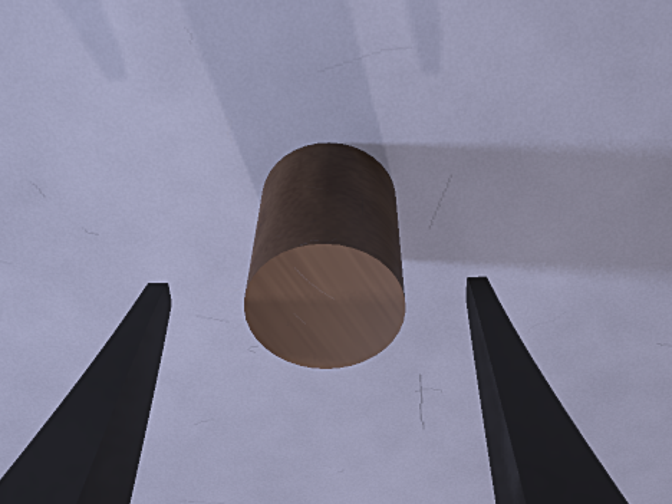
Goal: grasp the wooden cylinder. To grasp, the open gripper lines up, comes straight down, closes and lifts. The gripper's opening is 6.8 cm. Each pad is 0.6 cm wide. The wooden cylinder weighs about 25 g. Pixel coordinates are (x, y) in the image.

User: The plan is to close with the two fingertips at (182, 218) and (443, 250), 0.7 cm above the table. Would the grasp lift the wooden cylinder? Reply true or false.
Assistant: true
